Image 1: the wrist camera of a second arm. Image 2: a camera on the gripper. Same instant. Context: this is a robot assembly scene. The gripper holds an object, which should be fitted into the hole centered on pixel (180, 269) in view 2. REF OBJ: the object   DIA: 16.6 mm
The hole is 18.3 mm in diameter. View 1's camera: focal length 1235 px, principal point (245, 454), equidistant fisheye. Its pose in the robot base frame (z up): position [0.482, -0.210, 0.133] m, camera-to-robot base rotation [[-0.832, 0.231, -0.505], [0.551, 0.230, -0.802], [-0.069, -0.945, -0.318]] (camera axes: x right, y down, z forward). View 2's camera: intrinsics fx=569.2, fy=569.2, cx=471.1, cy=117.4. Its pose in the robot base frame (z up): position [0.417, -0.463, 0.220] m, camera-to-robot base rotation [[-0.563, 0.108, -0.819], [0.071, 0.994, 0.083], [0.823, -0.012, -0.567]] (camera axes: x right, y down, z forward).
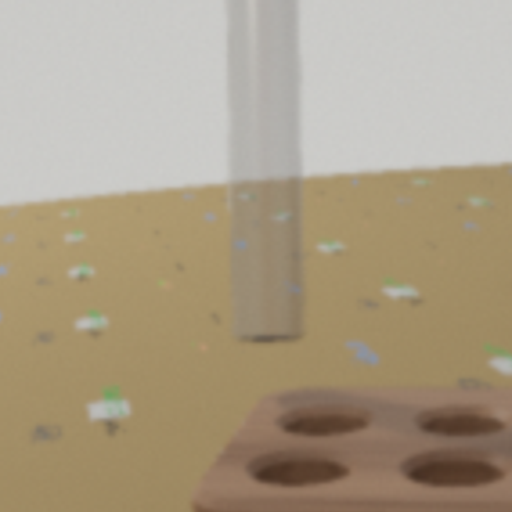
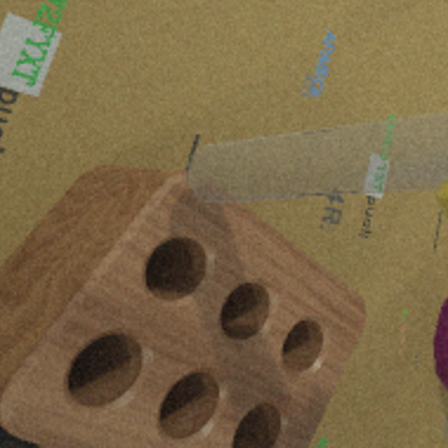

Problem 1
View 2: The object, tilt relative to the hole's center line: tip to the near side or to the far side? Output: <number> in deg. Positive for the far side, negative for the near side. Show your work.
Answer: Tip at (211, 173)
50 mm back along its center line: (347, 160)
If it were straight, that would be at (332, 183)
The difference has a component of 11.8 px to the far side
At about 3.2 px/mm, that's 11.8 / 3.2 = 3.7 mm
Its tail end leans asin(3.7 / 50) = 4° that way, so its tip points to the near side
Answer: -4
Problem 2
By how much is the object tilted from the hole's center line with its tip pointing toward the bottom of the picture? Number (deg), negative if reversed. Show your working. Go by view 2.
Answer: Tip at (211, 173)
50 mm back along its center line: (347, 160)
If it were straight, that would be at (332, 183)
The difference has a component of 27.3 px toward the top of the picture
At about 4.23 px/mm, that's 27.3 / 4.23 = 6.5 mm
Its tail end leans asin(6.5 / 50) = 7° that way, so its tip points toward the bottom of the picture
Answer: 7
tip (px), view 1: (268, 338)
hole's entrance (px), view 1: (325, 419)
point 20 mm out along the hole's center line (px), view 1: (320, 327)
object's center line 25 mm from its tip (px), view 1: (266, 229)
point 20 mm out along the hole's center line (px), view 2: (219, 279)
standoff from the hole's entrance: 12.3 mm
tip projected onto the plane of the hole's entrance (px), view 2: (187, 171)
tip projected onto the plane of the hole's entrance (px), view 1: (271, 390)
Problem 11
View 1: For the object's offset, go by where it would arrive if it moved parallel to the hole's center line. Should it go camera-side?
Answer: Yes.
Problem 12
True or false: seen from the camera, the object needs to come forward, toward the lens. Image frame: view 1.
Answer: True
